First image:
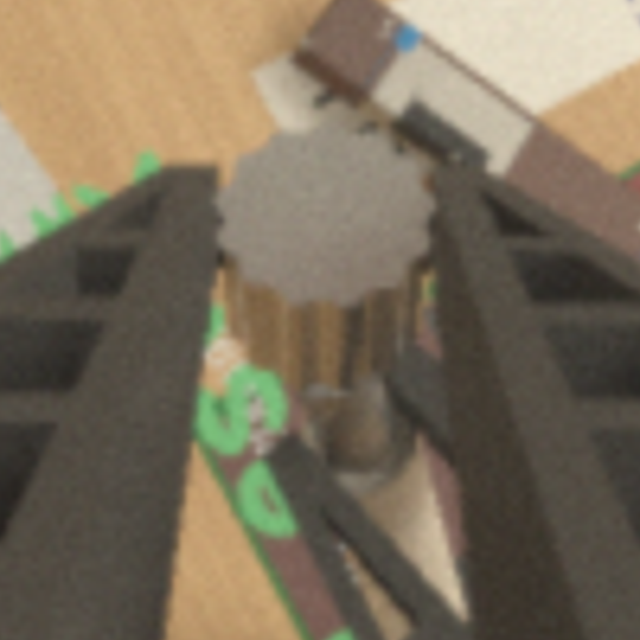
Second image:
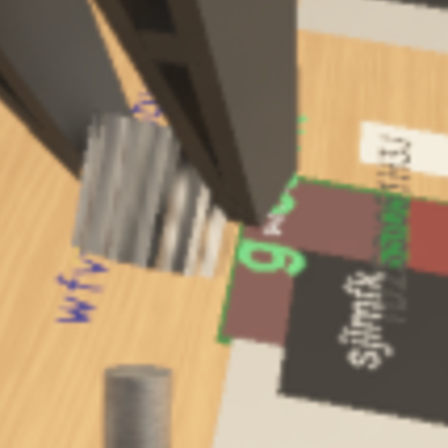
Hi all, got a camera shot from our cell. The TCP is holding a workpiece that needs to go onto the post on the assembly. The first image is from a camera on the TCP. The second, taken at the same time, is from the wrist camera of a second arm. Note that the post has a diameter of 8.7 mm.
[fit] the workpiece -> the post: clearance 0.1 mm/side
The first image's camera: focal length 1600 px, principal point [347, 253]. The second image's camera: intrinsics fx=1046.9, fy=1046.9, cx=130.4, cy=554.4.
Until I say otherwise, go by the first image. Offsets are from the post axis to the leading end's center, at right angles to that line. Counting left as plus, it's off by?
-1.3 mm

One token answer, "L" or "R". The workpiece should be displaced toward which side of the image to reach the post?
L

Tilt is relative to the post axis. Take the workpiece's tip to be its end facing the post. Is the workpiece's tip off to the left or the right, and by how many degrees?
The left, 10°

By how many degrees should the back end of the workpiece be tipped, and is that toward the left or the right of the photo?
10°, toward the left.
